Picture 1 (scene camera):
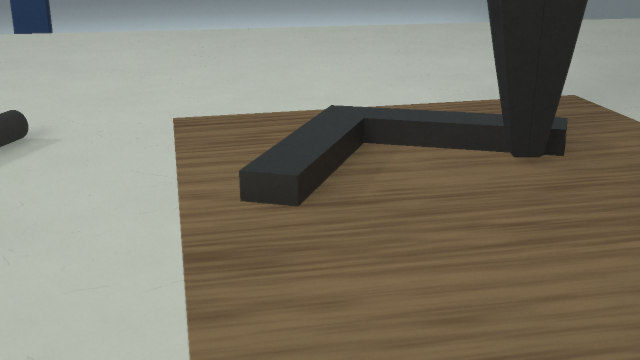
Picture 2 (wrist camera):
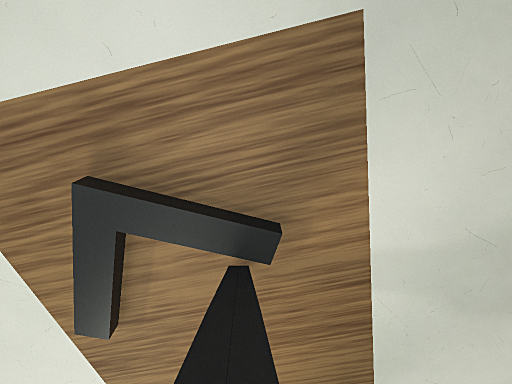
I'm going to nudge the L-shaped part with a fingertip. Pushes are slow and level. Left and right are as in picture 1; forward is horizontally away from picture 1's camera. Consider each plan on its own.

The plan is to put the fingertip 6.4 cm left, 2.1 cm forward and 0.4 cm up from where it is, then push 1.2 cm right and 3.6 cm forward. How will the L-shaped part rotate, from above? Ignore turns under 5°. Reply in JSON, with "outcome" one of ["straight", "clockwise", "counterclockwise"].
{"outcome": "straight"}

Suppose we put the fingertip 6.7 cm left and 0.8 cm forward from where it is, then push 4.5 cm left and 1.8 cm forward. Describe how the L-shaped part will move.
It slides, and turns clockwise by about 10° (seen from above).

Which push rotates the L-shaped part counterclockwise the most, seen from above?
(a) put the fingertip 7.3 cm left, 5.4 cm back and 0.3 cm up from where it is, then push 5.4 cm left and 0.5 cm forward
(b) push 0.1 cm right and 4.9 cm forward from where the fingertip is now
(b)

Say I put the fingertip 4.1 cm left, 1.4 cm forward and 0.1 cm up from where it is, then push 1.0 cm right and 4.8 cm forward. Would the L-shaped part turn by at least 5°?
Yes.

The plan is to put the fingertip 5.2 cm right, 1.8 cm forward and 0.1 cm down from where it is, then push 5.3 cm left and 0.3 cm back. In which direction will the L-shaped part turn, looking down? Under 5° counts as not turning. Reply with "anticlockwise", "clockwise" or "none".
none

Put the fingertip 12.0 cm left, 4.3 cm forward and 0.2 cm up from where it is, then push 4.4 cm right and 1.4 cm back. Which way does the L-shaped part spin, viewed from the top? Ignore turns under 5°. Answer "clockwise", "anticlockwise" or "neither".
neither

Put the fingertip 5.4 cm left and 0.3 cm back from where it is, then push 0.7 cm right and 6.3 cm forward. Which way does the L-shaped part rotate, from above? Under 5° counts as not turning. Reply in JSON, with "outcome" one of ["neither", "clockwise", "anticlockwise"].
{"outcome": "anticlockwise"}

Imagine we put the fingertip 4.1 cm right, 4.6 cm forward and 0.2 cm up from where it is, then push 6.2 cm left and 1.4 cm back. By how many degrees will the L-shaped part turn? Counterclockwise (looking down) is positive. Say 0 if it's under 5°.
-17

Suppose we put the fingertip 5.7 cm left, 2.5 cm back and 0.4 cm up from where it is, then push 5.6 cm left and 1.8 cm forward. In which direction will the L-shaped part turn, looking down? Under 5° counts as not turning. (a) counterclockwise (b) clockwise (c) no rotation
b

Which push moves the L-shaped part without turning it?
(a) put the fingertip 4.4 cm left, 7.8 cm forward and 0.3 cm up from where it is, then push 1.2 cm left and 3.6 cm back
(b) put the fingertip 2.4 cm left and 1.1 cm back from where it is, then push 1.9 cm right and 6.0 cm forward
(a)
